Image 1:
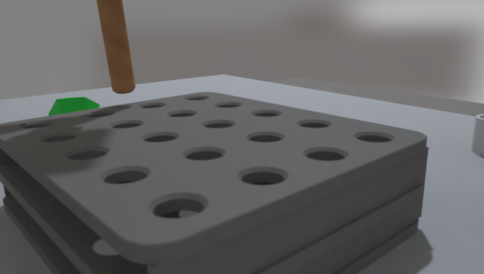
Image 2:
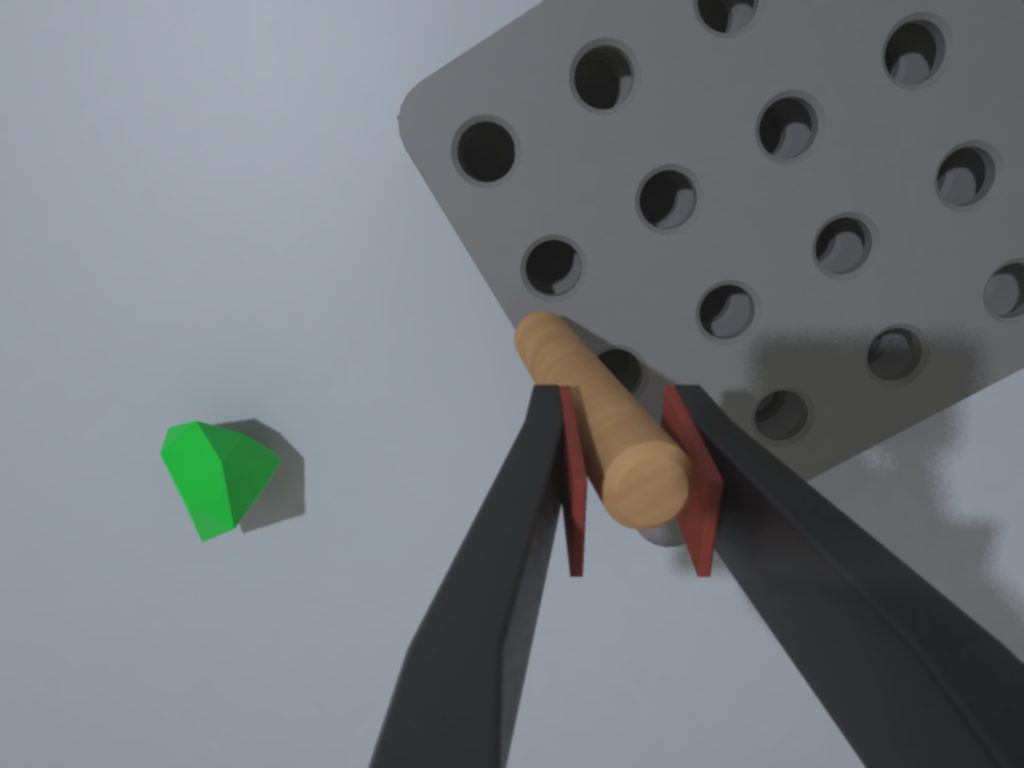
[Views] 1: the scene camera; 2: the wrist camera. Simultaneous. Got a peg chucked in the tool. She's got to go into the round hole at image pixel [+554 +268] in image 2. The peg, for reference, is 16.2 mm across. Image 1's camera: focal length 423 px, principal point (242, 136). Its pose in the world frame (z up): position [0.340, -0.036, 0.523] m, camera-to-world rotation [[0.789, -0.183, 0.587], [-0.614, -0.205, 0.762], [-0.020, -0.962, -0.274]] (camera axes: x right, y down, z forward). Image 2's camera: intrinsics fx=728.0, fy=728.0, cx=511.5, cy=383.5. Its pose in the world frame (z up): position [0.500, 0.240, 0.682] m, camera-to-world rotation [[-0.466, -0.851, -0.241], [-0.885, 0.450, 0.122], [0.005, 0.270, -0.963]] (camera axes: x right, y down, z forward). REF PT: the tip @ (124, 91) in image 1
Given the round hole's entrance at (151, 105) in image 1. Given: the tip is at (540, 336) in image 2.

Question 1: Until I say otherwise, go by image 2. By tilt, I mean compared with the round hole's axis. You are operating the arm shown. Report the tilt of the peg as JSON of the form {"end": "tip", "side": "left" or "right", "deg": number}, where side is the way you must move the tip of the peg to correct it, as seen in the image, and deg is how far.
{"end": "tip", "side": "right", "deg": 8}
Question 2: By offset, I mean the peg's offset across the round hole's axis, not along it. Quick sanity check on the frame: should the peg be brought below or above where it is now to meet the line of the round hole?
Above
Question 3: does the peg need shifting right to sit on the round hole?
yes
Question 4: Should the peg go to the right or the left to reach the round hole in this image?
The right
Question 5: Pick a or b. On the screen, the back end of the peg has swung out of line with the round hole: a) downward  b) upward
a
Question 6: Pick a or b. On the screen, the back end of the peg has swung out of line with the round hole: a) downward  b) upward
a
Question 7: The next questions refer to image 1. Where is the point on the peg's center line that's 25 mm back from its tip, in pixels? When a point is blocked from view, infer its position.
(118, 56)
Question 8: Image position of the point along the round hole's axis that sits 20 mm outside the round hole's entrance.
(149, 77)
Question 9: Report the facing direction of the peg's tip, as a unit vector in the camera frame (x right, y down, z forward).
[0.04, 0.91, 0.41]
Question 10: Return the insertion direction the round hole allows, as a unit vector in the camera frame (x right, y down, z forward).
[0.02, 0.96, 0.27]
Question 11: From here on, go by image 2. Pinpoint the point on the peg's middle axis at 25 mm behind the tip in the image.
(557, 360)
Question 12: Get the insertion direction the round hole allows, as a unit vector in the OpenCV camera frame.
[0.00, -0.27, 0.96]
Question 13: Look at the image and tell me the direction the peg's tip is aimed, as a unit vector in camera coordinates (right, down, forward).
[-0.15, -0.31, 0.94]
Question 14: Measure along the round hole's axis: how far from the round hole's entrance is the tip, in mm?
10.3 mm
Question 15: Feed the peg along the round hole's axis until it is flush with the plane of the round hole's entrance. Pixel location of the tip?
(538, 329)
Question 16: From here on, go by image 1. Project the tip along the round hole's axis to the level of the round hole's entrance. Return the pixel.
(125, 105)
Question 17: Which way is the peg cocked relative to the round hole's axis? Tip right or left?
right
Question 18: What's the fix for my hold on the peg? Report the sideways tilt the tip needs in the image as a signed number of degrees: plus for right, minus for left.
-3°
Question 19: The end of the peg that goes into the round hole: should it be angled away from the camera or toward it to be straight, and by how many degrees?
Toward the camera, 8°
